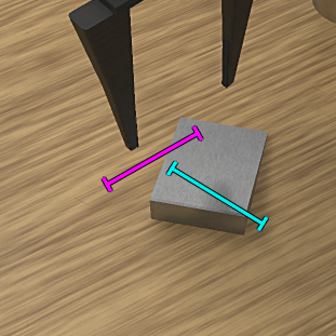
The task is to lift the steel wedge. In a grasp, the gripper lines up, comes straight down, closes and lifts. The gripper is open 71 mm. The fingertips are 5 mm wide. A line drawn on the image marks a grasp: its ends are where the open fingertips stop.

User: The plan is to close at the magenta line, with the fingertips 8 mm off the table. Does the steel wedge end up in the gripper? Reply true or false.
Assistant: false
